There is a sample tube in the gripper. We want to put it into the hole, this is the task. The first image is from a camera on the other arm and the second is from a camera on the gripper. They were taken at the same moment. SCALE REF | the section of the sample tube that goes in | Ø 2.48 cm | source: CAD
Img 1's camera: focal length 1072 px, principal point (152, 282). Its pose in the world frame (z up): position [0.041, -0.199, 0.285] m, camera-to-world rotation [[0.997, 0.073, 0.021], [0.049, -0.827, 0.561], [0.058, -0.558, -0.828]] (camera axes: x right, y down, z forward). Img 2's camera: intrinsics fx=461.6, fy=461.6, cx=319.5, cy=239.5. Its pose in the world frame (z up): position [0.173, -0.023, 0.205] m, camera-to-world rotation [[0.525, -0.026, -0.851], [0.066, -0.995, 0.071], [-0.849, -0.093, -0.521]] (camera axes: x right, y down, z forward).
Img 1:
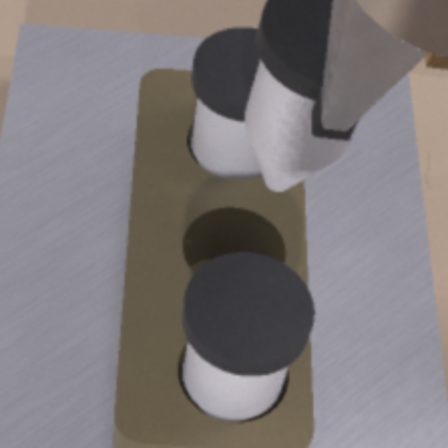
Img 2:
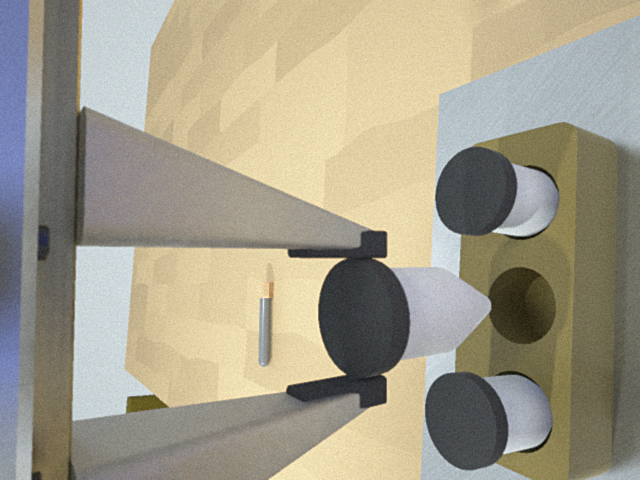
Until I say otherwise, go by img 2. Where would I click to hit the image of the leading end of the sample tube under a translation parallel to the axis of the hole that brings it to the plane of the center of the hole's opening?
(537, 306)
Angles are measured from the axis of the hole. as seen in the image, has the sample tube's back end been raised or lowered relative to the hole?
it's been lowered.
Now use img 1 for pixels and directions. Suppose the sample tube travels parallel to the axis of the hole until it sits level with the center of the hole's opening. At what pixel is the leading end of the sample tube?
(260, 250)
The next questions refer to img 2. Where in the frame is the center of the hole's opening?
(519, 305)
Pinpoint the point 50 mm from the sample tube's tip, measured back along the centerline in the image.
(362, 316)
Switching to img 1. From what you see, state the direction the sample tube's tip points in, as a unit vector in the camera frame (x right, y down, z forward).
[-0.11, 0.49, 0.86]
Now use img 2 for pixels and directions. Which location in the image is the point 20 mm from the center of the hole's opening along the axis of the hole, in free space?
(482, 304)
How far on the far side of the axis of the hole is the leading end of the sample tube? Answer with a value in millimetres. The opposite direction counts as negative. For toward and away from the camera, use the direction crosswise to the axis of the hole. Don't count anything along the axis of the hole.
-7.1
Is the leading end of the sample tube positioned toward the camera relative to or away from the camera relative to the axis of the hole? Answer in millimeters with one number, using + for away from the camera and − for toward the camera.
-7.1
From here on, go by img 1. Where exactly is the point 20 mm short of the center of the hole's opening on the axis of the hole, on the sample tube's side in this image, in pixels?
(243, 201)
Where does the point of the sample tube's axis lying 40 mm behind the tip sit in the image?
(317, 73)
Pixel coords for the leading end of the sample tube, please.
(277, 181)
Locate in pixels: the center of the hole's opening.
(234, 248)
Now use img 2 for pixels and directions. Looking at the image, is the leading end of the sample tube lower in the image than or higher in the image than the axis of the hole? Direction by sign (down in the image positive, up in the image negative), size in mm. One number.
0.4
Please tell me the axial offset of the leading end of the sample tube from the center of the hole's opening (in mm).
28.9 mm
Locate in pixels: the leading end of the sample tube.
(482, 305)
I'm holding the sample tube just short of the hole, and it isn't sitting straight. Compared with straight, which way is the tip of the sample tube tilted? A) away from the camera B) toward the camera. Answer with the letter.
A
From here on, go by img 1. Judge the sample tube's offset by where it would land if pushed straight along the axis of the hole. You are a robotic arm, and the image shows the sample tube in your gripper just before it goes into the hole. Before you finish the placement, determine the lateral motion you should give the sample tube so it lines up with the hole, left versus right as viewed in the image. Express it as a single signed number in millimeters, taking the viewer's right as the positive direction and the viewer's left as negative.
-7.0 mm
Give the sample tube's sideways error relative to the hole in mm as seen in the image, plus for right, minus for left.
+7.0 mm
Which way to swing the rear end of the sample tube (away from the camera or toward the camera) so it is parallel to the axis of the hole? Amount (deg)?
away, 3°
